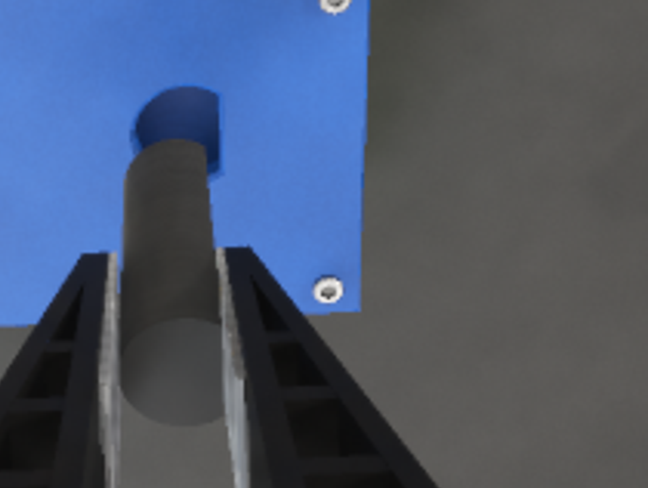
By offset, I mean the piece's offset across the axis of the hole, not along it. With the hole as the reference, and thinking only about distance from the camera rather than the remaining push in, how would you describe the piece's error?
Closer to the camera than the target
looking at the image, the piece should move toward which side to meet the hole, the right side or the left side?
the right side
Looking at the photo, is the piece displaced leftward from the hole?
Yes
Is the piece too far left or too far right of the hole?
left
